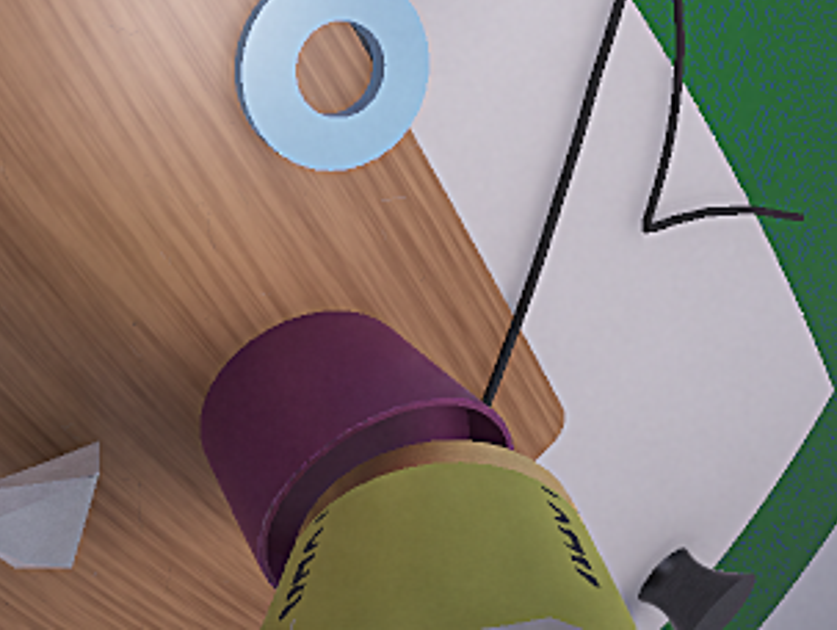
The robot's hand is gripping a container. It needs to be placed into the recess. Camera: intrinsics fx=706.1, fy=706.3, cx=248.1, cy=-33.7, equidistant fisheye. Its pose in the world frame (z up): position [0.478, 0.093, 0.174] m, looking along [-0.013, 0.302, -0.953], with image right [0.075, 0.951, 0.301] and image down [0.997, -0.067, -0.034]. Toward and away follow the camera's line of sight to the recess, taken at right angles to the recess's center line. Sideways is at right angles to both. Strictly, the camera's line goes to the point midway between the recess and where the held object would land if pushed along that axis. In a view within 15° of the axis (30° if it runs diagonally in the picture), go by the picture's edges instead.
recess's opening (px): [396, 514]
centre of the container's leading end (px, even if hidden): [438, 558]
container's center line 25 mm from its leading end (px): [440, 615]
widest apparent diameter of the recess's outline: 269 px
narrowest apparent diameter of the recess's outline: 160 px
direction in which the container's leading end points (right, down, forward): [0.22, 0.30, 0.93]
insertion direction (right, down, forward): [-0.30, 0.03, 0.95]
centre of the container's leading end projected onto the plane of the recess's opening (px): [401, 515]
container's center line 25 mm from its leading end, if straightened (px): [498, 625]
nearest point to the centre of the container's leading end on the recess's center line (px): [433, 557]
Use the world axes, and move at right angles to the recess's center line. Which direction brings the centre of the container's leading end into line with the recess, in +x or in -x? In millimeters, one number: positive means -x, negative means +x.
1.2
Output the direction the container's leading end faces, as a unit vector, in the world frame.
[0.31, 0.47, -0.83]
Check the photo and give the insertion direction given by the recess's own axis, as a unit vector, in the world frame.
[0.00, 0.00, -1.00]
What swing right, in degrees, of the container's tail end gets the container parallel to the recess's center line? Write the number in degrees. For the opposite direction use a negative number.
17
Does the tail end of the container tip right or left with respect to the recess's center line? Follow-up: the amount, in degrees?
left, 17°
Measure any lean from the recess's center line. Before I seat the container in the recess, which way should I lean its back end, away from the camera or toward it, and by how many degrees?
Away from the camera, by 30 degrees.
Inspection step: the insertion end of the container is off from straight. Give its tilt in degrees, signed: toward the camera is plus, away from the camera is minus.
-30°
